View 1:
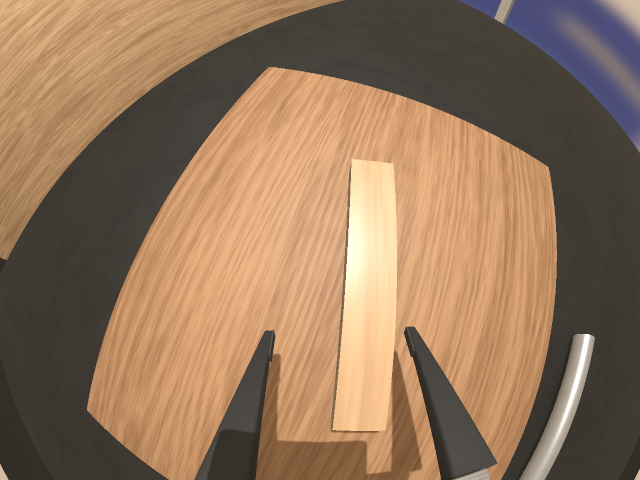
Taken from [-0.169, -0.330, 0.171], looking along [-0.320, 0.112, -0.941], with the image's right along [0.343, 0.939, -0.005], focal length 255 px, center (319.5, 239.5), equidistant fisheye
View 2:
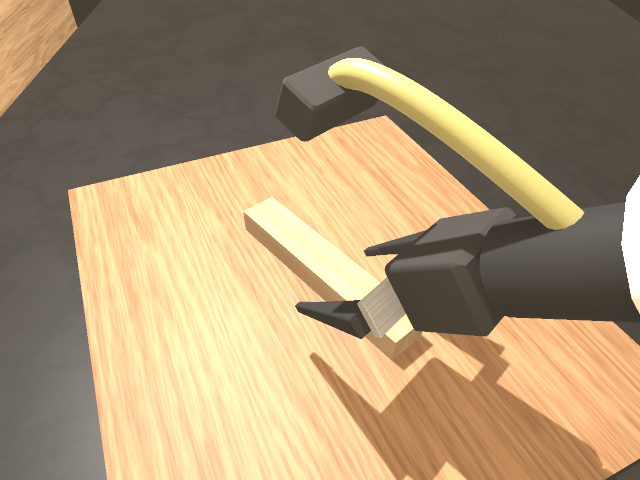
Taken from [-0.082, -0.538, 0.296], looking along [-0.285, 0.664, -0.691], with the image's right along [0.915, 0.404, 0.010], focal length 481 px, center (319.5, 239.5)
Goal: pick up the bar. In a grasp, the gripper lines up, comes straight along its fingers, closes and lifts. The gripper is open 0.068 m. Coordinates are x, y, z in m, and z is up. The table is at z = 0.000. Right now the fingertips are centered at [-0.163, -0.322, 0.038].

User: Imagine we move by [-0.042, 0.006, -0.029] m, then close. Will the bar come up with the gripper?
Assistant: No
